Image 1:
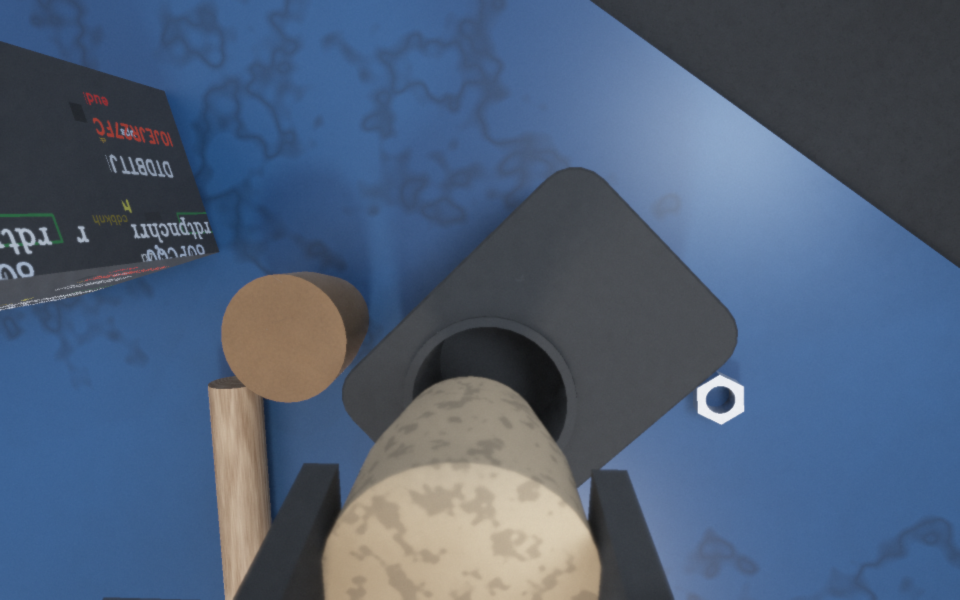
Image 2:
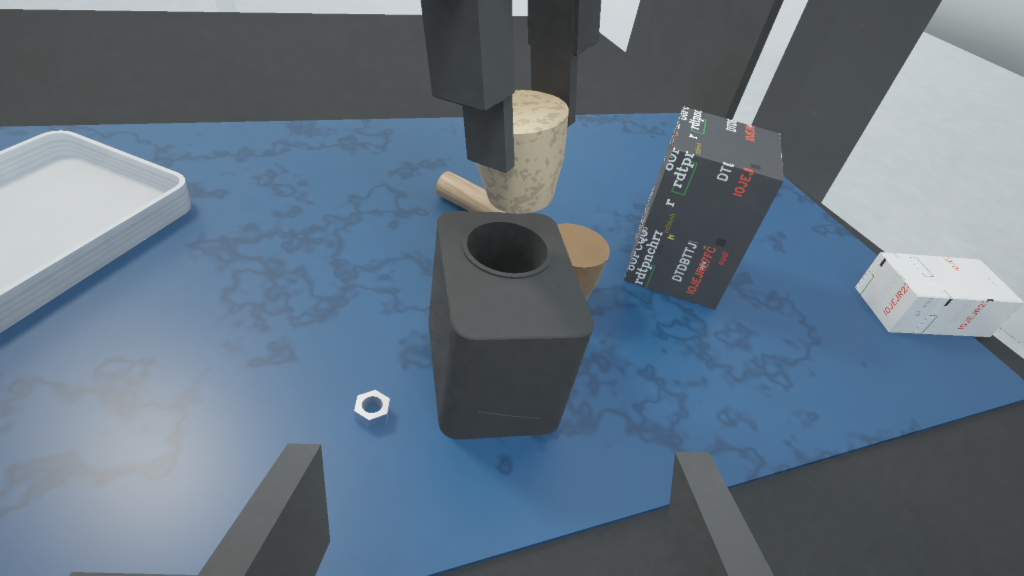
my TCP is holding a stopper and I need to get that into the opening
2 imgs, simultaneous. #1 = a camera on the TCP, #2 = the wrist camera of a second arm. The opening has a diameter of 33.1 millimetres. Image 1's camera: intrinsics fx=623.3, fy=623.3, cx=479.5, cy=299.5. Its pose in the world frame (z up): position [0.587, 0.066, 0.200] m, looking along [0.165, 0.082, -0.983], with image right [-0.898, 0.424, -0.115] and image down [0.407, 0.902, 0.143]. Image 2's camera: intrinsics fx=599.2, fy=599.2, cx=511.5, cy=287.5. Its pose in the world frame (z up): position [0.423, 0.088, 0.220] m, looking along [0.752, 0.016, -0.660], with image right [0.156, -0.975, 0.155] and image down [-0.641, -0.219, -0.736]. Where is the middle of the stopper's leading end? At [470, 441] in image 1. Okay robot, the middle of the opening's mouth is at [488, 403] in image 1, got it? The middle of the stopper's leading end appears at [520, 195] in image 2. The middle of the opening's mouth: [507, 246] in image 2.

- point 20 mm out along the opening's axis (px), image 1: [477, 437]
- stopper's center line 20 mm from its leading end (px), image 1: [465, 514]
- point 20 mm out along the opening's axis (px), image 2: [515, 205]
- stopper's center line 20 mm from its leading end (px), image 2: [519, 147]
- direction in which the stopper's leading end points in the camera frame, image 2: [0.03, 0.75, 0.66]
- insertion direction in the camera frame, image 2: [-0.15, 0.74, 0.66]
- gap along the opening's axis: 24.8 mm
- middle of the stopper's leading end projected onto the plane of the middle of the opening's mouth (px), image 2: [510, 246]
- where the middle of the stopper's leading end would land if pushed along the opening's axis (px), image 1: [485, 398]
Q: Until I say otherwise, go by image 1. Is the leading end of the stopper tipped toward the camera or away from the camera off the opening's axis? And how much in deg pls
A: toward, 7°
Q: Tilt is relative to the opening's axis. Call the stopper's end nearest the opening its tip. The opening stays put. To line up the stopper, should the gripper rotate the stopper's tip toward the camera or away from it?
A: Rotate the tip 7° away from the camera.
